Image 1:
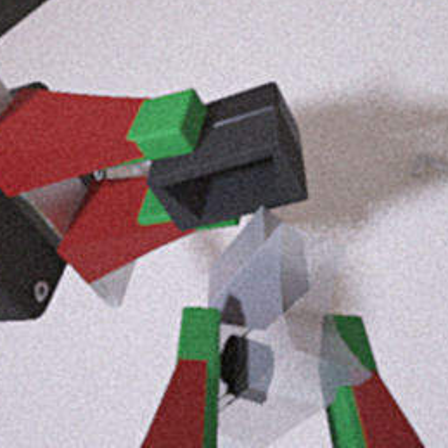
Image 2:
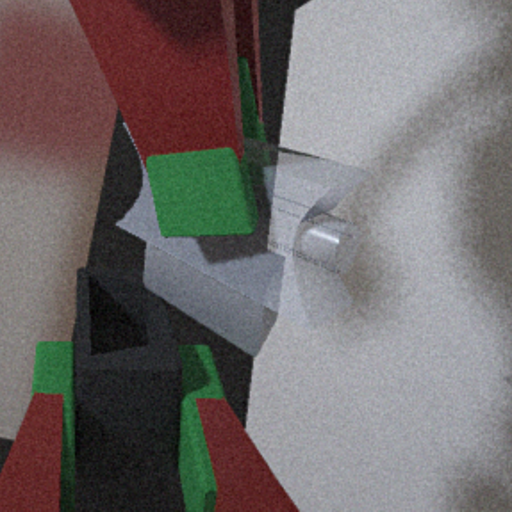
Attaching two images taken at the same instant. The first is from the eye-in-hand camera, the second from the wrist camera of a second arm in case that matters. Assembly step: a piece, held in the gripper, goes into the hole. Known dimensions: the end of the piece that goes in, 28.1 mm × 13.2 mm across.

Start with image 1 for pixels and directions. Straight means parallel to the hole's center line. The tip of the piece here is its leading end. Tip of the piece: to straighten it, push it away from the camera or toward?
Away
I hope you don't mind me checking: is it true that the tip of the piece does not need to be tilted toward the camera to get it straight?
Yes
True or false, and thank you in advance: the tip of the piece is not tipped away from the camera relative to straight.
True
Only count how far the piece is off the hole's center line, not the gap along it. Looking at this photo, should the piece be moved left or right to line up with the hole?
It should be moved left.
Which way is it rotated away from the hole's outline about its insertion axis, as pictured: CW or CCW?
CCW
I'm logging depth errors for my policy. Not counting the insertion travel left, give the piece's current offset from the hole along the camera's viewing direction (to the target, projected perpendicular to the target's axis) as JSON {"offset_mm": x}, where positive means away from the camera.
{"offset_mm": 17}
